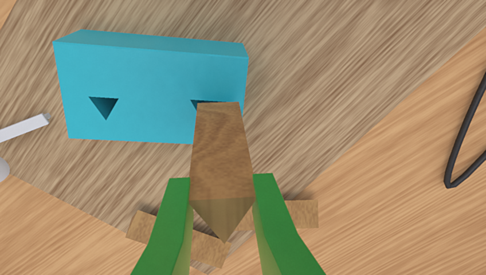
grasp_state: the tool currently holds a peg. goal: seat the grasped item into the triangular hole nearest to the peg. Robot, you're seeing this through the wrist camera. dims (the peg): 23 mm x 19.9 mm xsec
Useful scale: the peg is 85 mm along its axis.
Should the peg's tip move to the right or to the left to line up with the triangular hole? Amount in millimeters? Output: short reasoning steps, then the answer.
Tip at [218, 113], triangular hole at [209, 111]
Gap along the axis ≈ 6.7 mm
Pushed straight in, it lands at [218, 108]
Its miss has a component of 8.8 px to the right
Scale that way ≈ 1.71 px/mm
Offset = 8.8 / 1.71 = 5.1 mm
Answer: 5.1 mm left
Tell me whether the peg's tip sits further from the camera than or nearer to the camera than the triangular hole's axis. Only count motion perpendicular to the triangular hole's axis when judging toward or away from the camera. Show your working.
Tip at [218, 113], triangular hole at [209, 111]
Gap along the axis ≈ 6.7 mm
Pushed straight in, it lands at [218, 108]
Its miss has a component of 2.7 px nearer to the camera
Scale that way ≈ 1.58 px/mm
Offset = 2.7 / 1.58 = 1.7 mm
Answer: nearer
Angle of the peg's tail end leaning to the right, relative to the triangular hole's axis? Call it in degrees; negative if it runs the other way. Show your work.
Tip at [218, 113]
50 mm back along its center line: [220, 159]
If it were straight, that would be at [220, 159]
The difference has a component of 0.0 px to the right
At about 2.34 px/mm, that's 0.0 / 2.34 = 0.0 mm
Its tail end leans asin(0.0 / 50) = 0° that way
Answer: 0
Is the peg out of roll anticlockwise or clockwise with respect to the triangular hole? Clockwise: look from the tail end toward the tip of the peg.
anticlockwise
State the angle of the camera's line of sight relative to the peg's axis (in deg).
23
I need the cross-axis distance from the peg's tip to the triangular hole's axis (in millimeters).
5.4
